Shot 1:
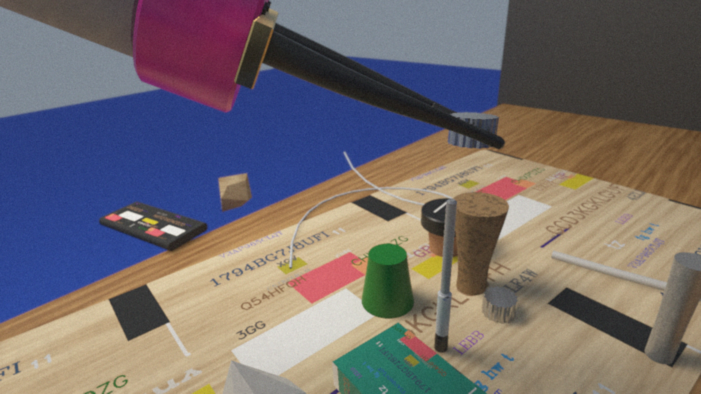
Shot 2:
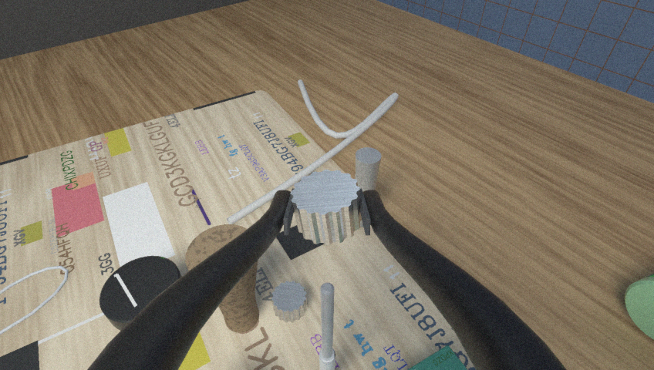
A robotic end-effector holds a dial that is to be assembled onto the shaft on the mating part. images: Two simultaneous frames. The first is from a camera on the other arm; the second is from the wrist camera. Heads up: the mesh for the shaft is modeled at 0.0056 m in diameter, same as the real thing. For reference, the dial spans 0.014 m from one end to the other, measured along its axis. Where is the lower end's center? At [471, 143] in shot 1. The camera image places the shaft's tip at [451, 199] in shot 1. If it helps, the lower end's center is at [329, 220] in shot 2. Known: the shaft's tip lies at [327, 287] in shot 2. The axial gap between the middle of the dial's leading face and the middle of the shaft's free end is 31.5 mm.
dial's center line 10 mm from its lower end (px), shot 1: [473, 124]
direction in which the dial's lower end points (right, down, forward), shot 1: [-0.02, 0.94, 0.33]
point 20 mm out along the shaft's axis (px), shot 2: [327, 257]
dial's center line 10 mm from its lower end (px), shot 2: [326, 199]
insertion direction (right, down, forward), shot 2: [0.00, 0.73, 0.69]
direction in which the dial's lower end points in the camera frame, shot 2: [0.11, 0.77, 0.62]
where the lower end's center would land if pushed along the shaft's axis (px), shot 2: [329, 270]
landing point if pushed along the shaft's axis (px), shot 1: [466, 199]

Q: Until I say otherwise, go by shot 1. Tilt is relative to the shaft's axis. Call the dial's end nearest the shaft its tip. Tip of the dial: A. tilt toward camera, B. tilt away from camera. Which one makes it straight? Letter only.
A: B

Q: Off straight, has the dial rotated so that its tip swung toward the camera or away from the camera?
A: Toward the camera

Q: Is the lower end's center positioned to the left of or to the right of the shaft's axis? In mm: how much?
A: 7.4 mm right

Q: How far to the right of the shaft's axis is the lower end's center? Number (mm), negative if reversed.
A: 7.4

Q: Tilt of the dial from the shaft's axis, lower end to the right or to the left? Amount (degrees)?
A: 1.4° left

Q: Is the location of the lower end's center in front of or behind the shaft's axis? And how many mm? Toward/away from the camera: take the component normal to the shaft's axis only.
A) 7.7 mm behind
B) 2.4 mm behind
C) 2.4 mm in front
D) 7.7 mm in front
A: B

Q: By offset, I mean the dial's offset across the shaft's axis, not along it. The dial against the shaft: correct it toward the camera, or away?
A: toward the camera

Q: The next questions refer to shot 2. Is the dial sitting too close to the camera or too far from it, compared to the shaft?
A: Too far
